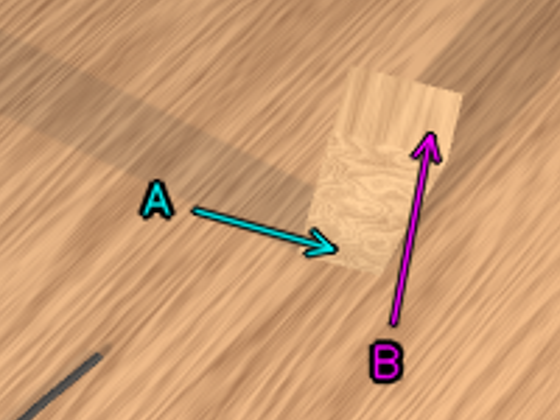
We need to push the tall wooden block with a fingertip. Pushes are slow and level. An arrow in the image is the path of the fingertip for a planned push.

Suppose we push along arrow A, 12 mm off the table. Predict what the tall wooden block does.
It slides, and turns counterclockwise by about 25° (seen from above).
